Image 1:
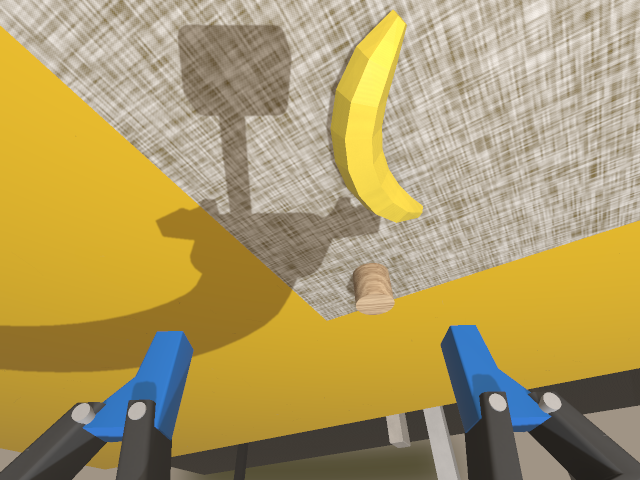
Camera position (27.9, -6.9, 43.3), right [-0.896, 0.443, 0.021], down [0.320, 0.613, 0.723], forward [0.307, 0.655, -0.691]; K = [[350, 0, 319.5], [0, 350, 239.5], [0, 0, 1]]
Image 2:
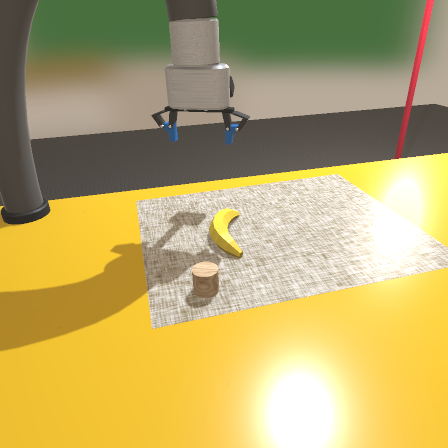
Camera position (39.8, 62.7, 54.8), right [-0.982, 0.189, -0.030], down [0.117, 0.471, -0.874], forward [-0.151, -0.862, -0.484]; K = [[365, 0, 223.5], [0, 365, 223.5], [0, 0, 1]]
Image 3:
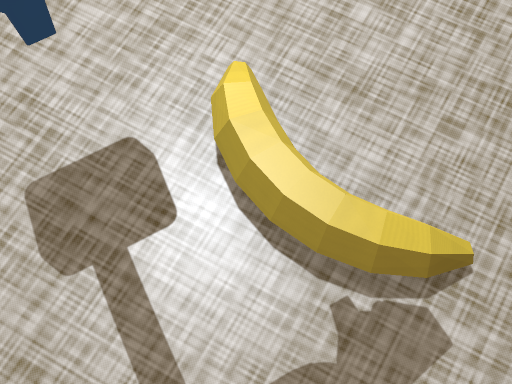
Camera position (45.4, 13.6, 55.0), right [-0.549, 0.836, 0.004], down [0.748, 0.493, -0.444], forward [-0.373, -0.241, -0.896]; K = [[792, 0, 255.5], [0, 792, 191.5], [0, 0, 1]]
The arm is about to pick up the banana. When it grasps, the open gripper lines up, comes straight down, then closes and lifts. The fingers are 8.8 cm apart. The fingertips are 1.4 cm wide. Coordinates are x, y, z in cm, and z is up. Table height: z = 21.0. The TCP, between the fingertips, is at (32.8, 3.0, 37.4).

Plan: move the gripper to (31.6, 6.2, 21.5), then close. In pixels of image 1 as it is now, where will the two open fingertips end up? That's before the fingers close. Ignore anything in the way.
(286, 149) and (411, 147)

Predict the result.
It's held firmly, and lifts cleanly.
